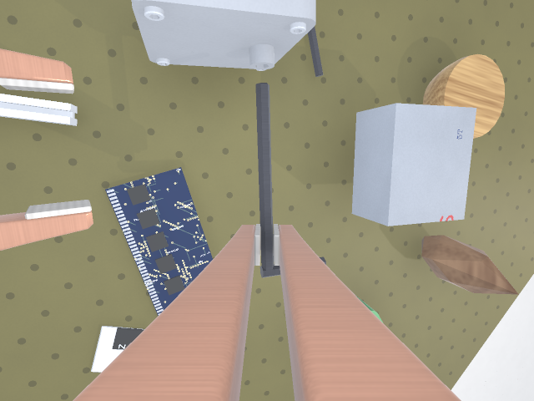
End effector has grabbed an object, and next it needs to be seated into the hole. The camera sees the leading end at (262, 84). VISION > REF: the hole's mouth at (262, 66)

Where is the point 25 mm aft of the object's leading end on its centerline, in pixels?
(264, 152)
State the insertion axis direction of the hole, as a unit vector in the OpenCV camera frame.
[-0.03, -0.99, -0.17]
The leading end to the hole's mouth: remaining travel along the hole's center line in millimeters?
8.6 mm
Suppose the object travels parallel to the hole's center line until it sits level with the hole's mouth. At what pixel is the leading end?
(261, 58)
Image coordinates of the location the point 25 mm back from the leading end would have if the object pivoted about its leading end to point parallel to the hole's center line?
(264, 152)
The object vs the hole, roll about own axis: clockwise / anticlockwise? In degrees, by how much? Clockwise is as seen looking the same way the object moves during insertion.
Can't tell exactly from this view: somewhere between 4° clockwise and 29° anticlockwise. I'd look again from closer, or from another side.
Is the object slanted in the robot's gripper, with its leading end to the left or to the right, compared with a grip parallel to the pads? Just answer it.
Left
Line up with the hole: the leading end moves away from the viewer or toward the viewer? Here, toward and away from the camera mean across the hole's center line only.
Away
